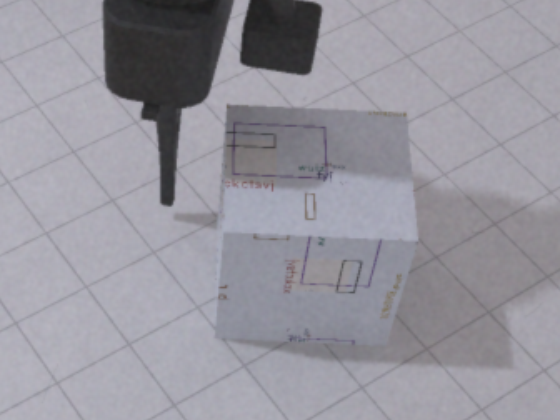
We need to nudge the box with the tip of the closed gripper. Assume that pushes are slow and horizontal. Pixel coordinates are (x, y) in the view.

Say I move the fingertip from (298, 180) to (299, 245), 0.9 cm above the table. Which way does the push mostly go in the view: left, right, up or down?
down

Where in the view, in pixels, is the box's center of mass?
(308, 228)

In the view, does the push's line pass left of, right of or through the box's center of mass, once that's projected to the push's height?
Through it

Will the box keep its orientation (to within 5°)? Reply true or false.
true
